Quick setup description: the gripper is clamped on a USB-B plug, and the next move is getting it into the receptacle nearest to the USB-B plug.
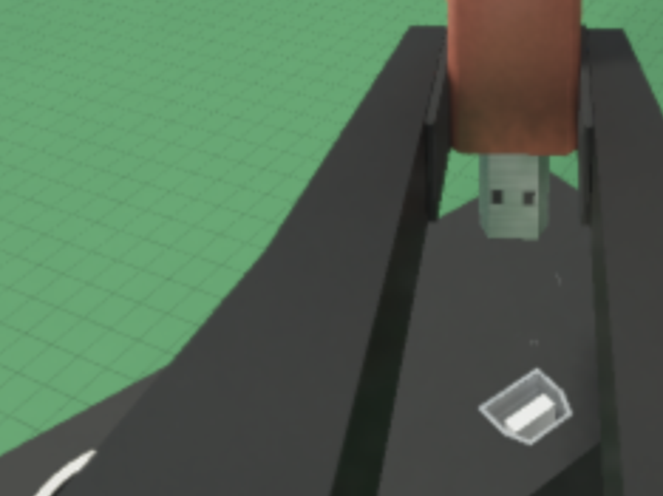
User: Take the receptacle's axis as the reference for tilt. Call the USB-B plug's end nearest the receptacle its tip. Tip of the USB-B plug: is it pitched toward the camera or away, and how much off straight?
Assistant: Toward, 3°

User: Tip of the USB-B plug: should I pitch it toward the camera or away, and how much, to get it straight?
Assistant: Away, 3°

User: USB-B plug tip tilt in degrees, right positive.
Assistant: -6

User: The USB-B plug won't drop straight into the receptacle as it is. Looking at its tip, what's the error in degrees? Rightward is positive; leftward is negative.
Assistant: -6°

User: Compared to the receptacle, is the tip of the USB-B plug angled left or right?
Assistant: Left.

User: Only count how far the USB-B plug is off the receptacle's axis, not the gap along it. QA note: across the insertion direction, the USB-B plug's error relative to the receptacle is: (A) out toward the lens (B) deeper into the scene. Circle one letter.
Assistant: A

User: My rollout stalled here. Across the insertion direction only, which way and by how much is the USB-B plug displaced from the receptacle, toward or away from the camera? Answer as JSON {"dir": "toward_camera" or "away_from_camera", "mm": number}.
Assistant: {"dir": "toward_camera", "mm": 0.8}

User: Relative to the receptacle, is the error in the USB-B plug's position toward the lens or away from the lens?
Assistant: Toward the lens

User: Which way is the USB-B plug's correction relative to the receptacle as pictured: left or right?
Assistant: Left

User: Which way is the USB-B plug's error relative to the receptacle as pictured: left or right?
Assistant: Right

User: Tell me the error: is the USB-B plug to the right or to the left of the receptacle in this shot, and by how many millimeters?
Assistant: To the right, 0.7 millimeters

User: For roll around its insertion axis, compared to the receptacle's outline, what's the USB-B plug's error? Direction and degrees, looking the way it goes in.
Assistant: Clockwise 39°

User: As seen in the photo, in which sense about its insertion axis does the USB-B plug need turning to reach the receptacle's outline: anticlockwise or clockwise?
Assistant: anticlockwise

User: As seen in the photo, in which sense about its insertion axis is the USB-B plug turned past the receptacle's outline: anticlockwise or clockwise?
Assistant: clockwise
